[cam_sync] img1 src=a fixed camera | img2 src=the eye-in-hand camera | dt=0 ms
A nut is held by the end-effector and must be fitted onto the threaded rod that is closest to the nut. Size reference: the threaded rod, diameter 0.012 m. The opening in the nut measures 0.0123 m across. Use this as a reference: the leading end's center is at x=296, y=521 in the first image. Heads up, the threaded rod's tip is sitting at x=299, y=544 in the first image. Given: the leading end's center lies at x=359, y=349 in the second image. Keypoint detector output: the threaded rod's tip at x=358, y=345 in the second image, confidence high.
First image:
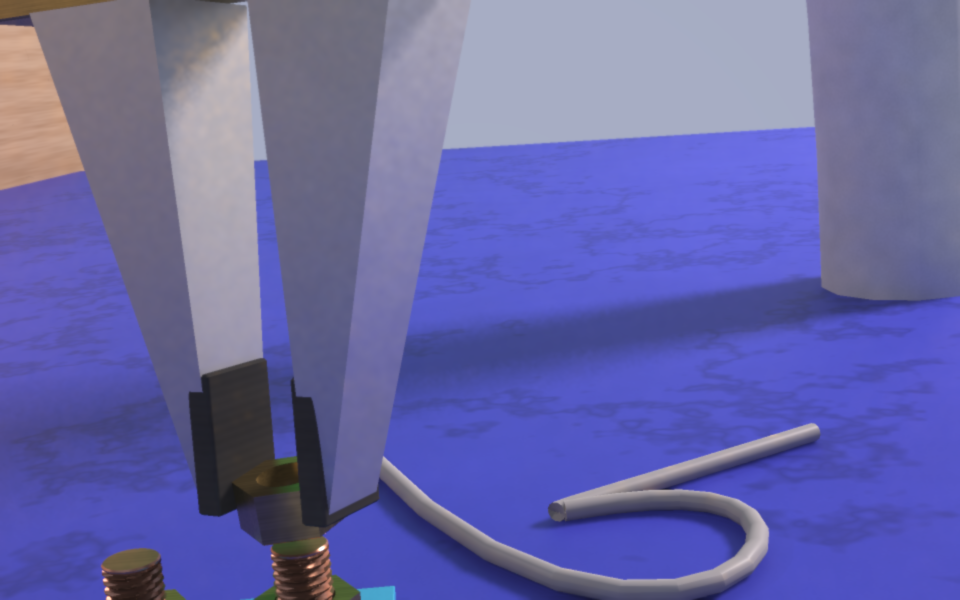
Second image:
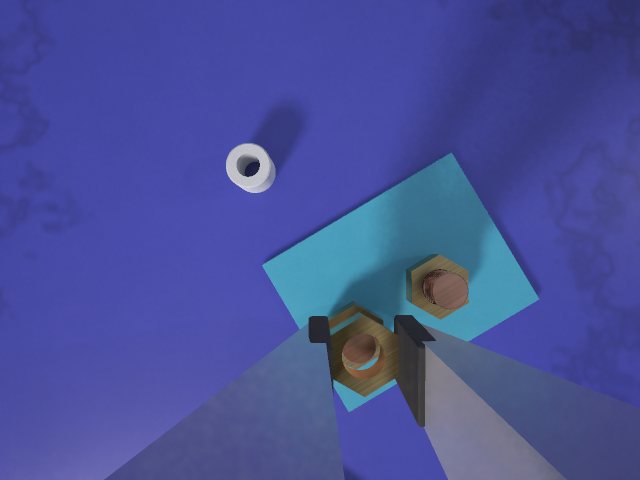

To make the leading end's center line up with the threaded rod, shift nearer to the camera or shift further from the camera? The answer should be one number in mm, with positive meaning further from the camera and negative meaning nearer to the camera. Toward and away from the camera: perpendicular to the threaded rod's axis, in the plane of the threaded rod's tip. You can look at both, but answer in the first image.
0.1
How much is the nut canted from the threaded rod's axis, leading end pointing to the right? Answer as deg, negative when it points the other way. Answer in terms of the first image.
4
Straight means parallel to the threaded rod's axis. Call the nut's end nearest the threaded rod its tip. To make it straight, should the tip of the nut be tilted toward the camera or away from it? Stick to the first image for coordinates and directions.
The tip should be tilted 2° toward the camera.
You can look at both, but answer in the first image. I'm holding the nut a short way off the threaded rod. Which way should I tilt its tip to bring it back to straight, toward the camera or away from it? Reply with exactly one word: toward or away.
toward
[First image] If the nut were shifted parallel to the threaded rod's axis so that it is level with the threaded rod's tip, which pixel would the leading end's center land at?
x=298, y=544
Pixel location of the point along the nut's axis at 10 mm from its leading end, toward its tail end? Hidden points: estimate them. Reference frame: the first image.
x=287, y=475
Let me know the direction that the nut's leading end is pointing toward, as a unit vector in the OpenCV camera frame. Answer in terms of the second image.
[-0.02, 0.08, 1.00]
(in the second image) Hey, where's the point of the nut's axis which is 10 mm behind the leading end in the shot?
x=363, y=356
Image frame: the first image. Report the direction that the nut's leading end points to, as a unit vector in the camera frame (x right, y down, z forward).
[0.13, 0.96, 0.25]
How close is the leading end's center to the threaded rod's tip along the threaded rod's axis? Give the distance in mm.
4.7 mm
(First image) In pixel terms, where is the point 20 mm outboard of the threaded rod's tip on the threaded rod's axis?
x=288, y=448
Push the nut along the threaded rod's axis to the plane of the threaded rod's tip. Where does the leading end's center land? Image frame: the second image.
x=358, y=345
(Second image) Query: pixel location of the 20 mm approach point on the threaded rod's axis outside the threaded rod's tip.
x=364, y=364
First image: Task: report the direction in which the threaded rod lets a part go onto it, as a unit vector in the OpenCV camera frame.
[0.08, 0.98, 0.20]
